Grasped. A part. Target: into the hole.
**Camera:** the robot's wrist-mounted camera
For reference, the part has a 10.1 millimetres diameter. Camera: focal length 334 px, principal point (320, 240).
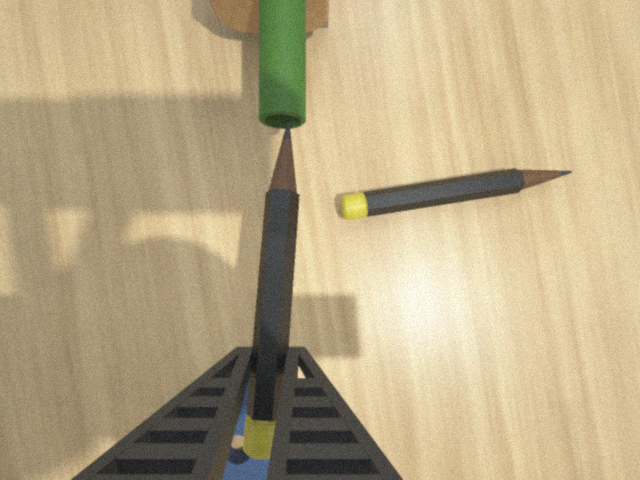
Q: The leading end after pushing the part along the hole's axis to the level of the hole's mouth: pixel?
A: (288, 119)

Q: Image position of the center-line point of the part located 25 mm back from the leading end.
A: (281, 204)

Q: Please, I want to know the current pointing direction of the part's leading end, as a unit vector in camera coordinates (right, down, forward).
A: [0.06, -0.99, 0.15]

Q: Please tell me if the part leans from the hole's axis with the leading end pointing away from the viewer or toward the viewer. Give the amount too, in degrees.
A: 8° away

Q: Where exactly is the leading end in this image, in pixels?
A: (288, 124)

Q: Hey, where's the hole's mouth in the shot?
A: (282, 121)

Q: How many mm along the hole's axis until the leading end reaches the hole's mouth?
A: 1.4 mm

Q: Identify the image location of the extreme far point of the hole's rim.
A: (282, 128)

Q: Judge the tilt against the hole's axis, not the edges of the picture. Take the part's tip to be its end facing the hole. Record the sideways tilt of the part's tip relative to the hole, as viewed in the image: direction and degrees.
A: Right, 4°
